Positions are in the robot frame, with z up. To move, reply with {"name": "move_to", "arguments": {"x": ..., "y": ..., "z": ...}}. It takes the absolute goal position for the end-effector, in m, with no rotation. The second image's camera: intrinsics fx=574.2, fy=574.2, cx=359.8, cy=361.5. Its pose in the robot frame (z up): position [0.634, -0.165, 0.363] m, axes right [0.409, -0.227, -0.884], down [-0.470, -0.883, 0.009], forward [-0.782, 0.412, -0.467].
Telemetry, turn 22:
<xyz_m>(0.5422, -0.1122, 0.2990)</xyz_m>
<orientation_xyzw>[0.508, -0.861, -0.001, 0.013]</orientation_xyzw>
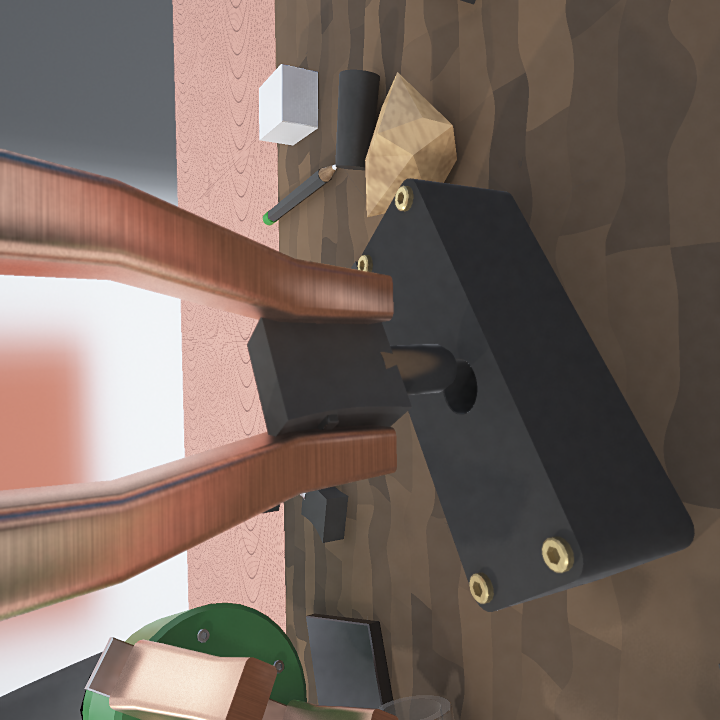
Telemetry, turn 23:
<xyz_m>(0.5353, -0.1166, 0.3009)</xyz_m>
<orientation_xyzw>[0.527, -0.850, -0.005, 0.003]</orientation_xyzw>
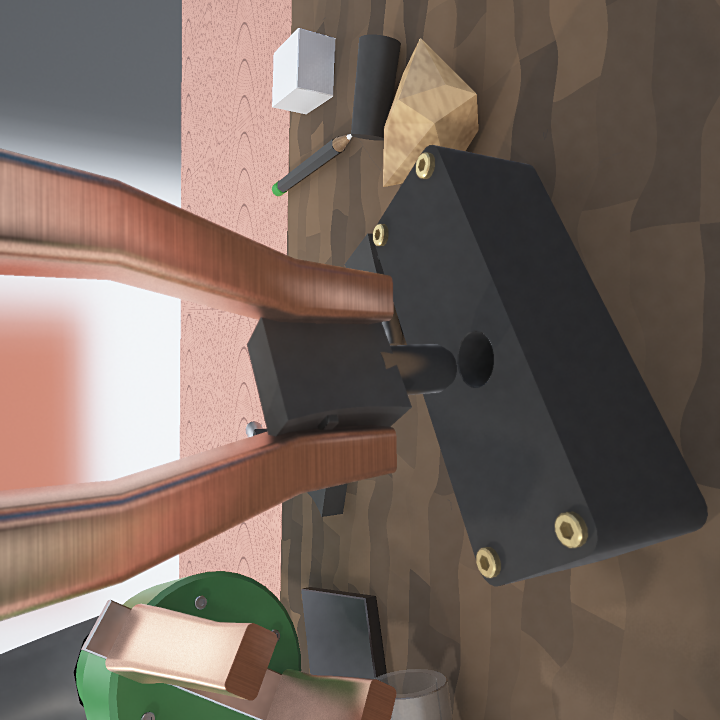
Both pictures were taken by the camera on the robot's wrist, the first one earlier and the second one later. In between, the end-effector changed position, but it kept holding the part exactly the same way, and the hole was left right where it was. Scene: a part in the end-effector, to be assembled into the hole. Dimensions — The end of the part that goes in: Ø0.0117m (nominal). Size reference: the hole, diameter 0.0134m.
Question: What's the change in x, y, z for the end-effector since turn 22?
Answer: (-0.0069, -0.0044, 0.0019)

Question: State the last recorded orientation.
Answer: [0.527, -0.850, -0.005, 0.003]

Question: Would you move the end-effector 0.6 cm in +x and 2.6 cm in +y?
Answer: {"name": "move_to", "arguments": {"x": 0.5413, "y": -0.0906, "z": 0.3009}}
